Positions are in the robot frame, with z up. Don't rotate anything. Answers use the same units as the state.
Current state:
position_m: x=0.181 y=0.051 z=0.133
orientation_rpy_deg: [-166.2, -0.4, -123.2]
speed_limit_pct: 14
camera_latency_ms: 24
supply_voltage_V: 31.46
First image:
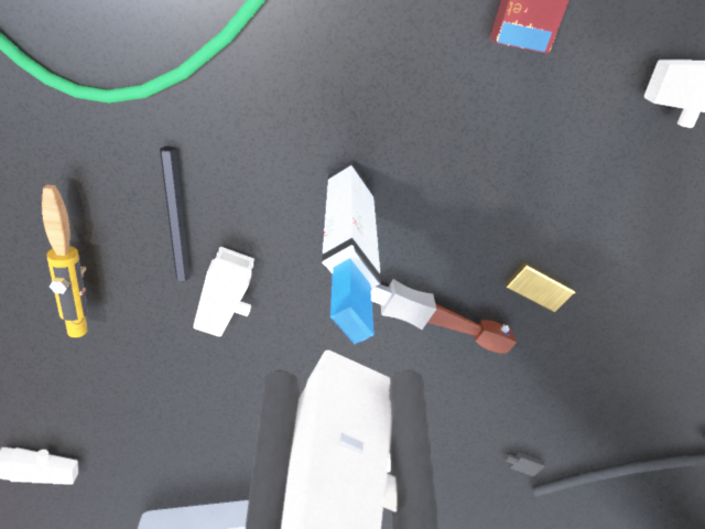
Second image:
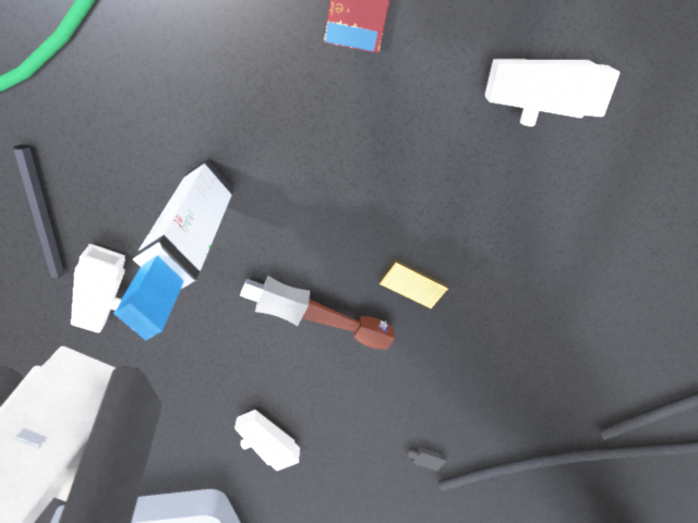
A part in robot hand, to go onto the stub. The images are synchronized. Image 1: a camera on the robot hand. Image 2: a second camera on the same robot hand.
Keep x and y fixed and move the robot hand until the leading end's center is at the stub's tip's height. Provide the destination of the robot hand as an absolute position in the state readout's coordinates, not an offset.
x=0.181 y=0.051 z=0.107

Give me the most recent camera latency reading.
24 ms
